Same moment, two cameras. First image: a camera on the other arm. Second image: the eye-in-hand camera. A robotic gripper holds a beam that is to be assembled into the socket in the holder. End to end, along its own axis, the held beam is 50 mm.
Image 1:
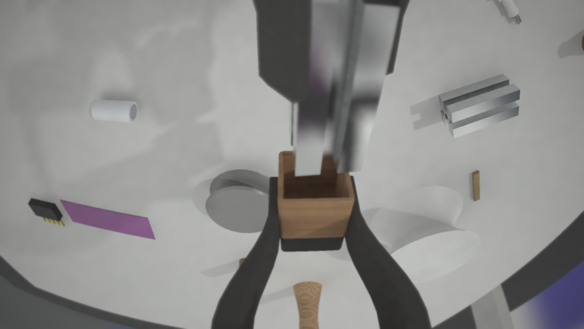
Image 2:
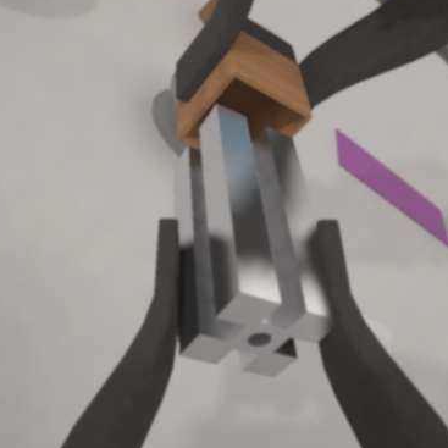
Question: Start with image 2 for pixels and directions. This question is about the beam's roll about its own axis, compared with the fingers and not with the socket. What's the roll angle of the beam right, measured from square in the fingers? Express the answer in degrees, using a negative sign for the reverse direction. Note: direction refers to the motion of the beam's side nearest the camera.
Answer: +29
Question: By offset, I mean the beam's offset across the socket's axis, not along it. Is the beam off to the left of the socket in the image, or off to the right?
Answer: It's off to the left.
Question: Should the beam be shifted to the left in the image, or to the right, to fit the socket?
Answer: It should be shifted to the right.
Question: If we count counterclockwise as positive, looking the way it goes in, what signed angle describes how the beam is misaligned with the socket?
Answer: 5°
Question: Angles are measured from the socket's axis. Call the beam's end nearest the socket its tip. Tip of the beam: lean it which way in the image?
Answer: Right
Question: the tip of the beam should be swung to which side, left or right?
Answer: right
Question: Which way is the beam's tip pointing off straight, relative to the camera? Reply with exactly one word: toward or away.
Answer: away
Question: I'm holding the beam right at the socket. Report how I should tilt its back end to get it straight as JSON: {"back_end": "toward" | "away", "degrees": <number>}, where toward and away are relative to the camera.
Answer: {"back_end": "away", "degrees": 3}
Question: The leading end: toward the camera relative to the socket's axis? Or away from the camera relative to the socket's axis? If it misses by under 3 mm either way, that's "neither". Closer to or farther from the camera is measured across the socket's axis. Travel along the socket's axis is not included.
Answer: neither
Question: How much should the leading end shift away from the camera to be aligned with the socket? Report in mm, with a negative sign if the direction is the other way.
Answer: -0.3
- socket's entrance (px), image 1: (314, 173)
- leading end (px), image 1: (322, 149)
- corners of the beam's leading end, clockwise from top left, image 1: (288, 130), (345, 128), (360, 171), (295, 176)
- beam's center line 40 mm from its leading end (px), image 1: (336, 30)
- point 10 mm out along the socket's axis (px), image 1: (316, 151)
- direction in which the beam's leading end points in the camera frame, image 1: [-0.01, 0.67, 0.74]
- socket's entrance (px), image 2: (244, 127)
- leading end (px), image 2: (232, 153)
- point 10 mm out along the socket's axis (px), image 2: (248, 155)
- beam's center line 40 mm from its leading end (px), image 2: (252, 293)
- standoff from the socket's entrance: 8.4 mm
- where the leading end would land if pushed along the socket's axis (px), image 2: (230, 129)
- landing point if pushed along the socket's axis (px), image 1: (321, 168)
